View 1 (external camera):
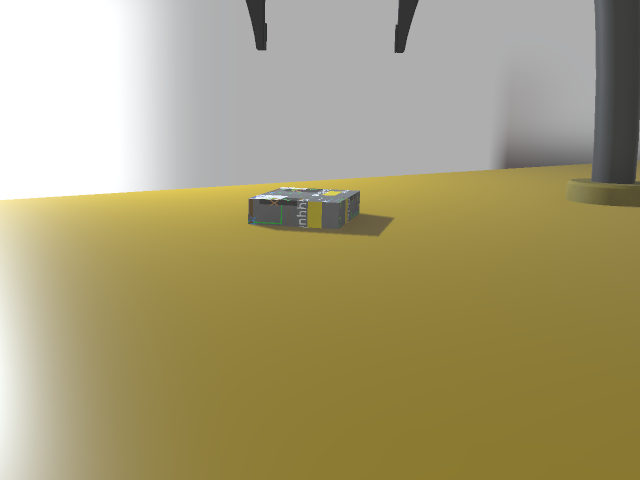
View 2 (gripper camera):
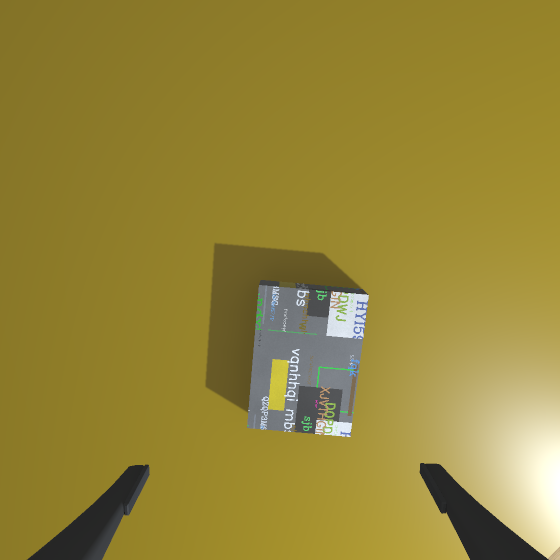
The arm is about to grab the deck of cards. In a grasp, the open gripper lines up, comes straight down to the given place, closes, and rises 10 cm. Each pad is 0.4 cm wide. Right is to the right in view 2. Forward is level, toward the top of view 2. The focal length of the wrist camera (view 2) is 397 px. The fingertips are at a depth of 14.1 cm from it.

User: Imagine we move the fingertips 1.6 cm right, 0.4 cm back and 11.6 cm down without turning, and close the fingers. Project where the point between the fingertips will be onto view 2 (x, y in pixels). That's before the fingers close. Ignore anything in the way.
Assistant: (308, 359)

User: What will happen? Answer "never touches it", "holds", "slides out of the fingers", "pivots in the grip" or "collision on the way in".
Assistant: holds
